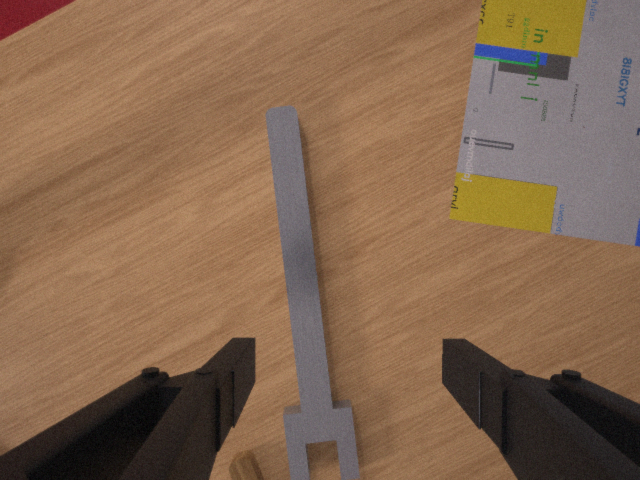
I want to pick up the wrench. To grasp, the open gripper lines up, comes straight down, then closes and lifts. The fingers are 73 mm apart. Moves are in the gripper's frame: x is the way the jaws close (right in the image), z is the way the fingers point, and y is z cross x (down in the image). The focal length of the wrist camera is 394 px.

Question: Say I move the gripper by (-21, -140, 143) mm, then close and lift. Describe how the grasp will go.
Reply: It swings in the fingers, since they grip too far from its center of mass.
